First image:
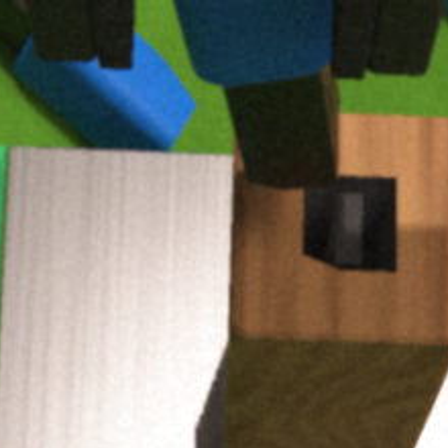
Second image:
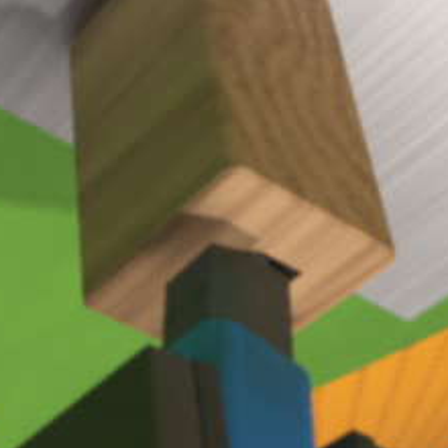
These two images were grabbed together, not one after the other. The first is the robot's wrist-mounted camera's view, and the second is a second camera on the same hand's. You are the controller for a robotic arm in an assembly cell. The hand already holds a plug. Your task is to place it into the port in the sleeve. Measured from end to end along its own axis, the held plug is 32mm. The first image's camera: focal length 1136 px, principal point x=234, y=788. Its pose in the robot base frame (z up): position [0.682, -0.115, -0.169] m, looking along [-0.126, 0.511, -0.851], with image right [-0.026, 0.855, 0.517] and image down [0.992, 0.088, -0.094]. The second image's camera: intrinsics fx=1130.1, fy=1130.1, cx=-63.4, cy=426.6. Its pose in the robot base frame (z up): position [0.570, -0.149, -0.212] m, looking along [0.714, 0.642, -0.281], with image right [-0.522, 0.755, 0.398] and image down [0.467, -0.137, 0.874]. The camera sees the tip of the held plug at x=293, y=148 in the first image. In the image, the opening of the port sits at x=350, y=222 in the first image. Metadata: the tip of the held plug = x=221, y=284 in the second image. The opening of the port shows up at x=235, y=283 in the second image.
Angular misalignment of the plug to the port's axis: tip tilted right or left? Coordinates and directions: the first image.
Right
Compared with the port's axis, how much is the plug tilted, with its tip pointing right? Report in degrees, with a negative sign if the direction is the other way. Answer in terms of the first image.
13
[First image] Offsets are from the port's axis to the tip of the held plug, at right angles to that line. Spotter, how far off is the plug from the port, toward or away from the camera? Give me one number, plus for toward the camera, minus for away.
-2 mm
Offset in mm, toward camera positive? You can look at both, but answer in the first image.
-2 mm
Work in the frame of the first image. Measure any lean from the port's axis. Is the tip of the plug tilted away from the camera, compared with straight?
No
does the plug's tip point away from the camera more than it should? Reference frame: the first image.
no
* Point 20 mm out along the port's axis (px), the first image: x=387, y=36
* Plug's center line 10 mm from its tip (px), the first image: x=272, y=44
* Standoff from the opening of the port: 5 mm
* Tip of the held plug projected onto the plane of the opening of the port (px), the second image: x=215, y=242
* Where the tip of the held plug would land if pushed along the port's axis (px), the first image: x=289, y=187
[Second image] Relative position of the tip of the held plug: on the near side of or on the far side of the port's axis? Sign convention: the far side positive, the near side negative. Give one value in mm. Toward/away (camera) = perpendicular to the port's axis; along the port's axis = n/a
-6
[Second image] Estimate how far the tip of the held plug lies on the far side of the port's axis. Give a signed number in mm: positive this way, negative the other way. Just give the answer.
-6
